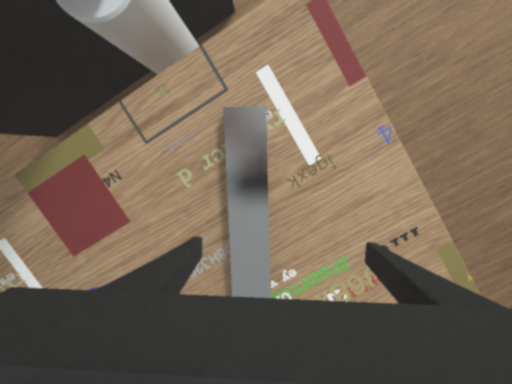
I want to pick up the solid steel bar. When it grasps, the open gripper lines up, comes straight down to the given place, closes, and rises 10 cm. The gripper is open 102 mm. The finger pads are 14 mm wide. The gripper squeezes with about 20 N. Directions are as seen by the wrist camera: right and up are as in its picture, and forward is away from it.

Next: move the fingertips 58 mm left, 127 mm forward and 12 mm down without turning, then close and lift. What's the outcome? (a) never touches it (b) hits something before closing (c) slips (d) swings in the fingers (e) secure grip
b

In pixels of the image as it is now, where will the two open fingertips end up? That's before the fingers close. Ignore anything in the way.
(174, 233) and (264, 236)

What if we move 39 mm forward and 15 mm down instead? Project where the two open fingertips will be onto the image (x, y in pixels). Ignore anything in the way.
(212, 255) and (343, 260)

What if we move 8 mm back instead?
(199, 249) and (370, 255)

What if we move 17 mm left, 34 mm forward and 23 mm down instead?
(188, 267) and (323, 272)

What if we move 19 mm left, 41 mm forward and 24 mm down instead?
(188, 265) and (318, 270)

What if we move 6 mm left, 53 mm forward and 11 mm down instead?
(207, 246) and (330, 250)

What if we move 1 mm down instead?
(202, 247) and (365, 253)

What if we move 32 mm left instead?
(152, 246) and (313, 252)

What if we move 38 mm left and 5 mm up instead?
(142, 239) and (303, 244)
